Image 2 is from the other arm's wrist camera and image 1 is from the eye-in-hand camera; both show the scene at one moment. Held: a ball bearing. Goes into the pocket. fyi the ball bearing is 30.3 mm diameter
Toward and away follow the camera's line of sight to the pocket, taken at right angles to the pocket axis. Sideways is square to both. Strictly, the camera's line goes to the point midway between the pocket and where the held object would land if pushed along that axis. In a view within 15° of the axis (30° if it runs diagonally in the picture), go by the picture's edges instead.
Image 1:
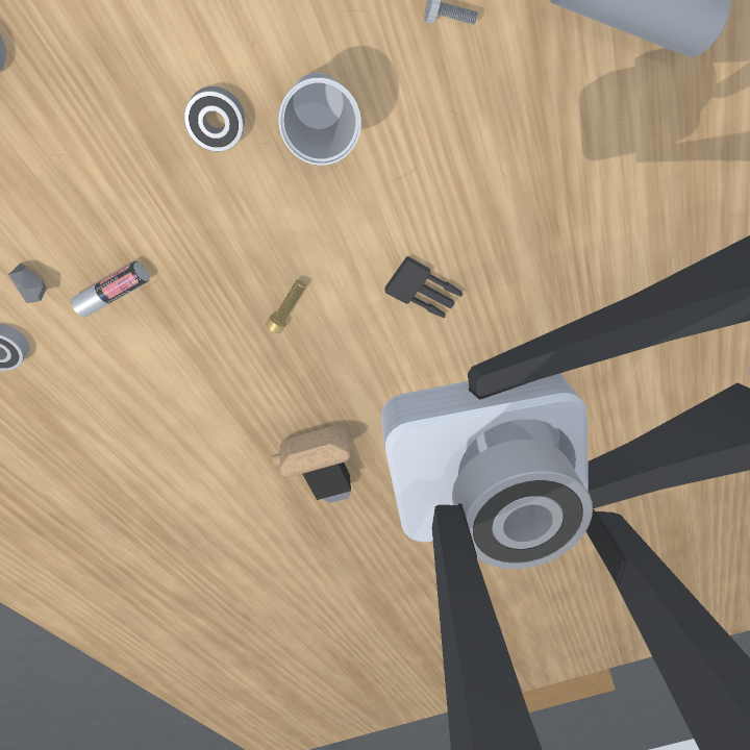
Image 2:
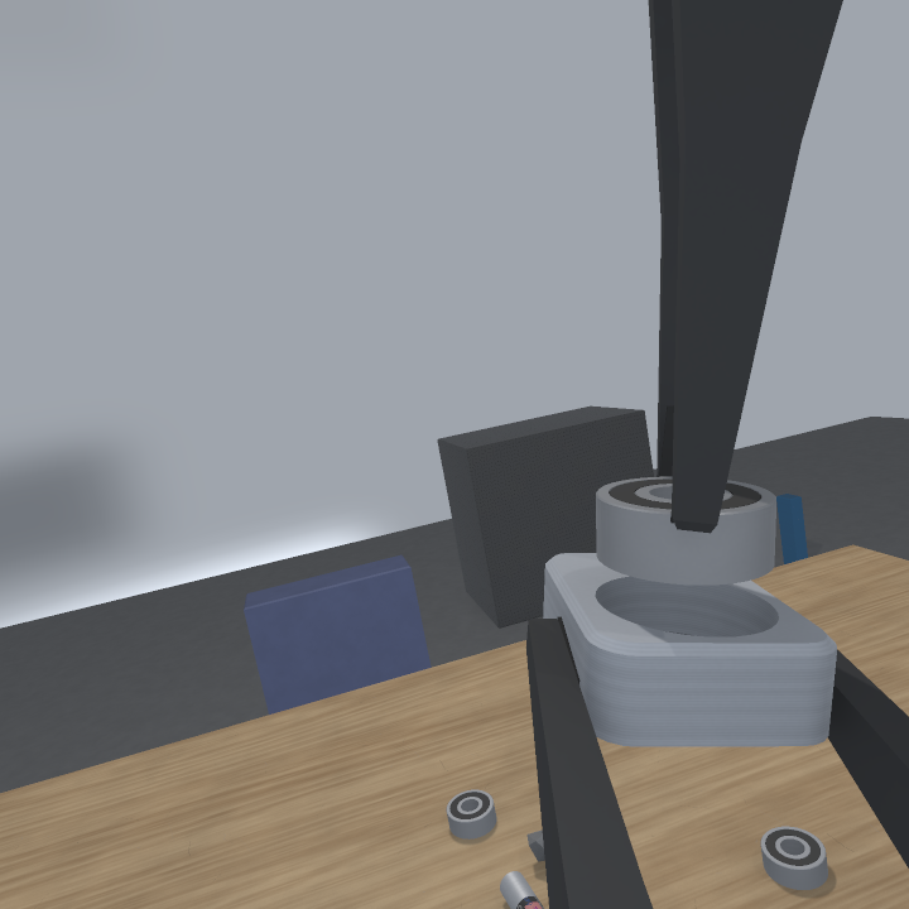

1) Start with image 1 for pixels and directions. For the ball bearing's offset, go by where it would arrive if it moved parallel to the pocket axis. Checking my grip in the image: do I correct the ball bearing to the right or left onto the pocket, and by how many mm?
Right, 3.0 mm
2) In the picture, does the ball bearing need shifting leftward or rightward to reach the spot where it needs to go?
It needs shifting rightward.
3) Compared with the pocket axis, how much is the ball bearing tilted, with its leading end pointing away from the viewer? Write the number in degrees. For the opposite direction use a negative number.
-3.6
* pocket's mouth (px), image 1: (517, 470)
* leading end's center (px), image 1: (512, 489)
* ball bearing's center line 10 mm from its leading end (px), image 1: (525, 518)
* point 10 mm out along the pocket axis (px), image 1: (528, 494)
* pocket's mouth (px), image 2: (683, 602)
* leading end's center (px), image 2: (681, 556)
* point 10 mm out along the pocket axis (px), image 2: (687, 547)
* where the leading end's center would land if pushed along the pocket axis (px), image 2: (679, 595)
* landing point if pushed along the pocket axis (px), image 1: (504, 471)
